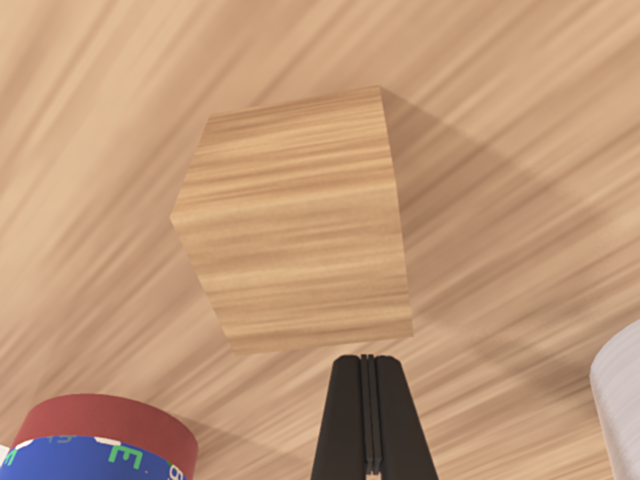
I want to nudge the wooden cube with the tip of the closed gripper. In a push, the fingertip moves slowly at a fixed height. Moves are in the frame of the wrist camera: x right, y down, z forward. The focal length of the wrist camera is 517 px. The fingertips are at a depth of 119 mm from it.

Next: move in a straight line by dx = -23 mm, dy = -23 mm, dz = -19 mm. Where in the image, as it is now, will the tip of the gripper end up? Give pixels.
(256, 266)

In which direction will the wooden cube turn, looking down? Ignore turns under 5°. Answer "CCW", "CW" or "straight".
CW

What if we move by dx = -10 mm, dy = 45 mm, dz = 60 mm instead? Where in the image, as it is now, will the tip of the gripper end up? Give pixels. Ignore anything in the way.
(321, 451)
